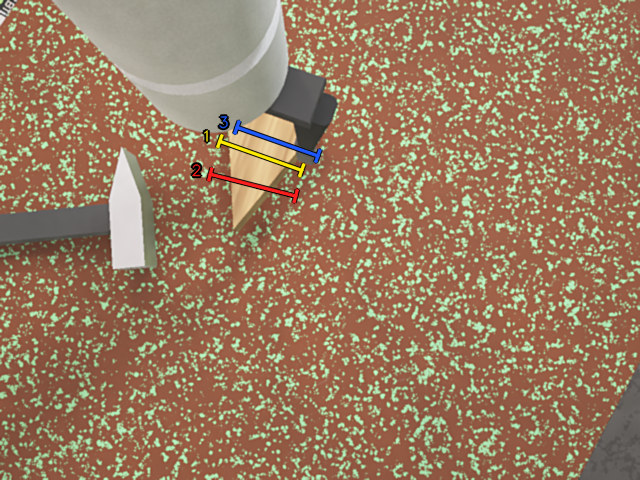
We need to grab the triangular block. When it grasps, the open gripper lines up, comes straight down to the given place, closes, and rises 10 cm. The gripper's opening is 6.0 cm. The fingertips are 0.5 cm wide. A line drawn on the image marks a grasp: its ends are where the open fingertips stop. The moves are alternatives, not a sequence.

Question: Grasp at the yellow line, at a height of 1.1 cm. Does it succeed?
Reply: Yes.

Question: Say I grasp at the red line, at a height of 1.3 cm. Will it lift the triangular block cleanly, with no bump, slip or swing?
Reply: Yes
